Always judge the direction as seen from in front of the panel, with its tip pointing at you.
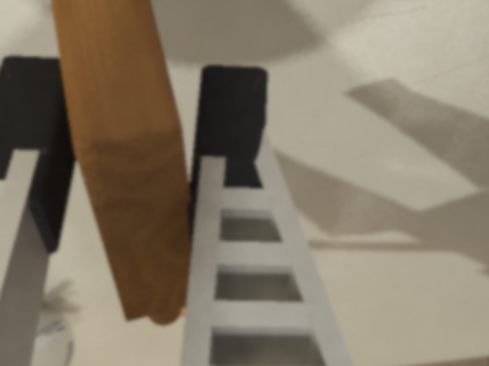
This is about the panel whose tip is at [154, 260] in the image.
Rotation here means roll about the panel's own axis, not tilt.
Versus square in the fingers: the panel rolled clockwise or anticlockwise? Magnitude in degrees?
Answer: Clockwise, 16 deg
